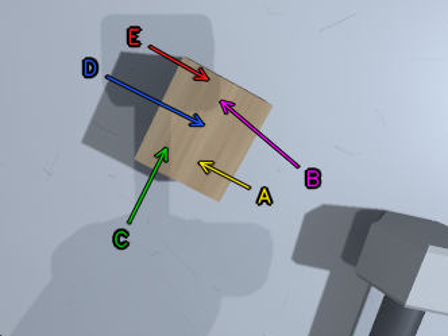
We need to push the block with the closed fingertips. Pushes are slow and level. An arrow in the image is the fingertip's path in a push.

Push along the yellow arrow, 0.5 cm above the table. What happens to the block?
It slides, and turns clockwise by about 35° (seen from above).
